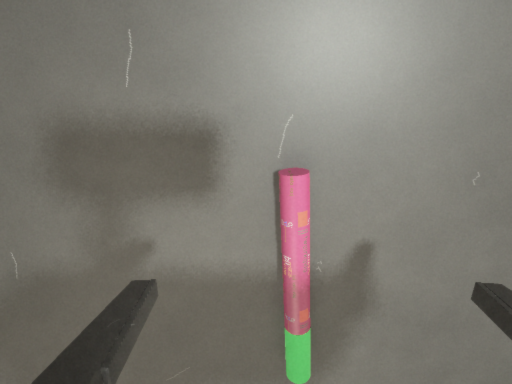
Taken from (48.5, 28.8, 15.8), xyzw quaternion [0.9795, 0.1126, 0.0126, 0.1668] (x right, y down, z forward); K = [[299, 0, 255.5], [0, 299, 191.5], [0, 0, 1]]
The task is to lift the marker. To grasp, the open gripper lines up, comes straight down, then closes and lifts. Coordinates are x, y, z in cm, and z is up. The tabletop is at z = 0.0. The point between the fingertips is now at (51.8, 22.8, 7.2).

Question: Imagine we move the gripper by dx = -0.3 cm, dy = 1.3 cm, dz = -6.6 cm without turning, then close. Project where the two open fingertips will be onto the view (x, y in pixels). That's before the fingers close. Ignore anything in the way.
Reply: (194, 189) and (394, 190)

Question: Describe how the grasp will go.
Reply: It's held firmly, and lifts cleanly.
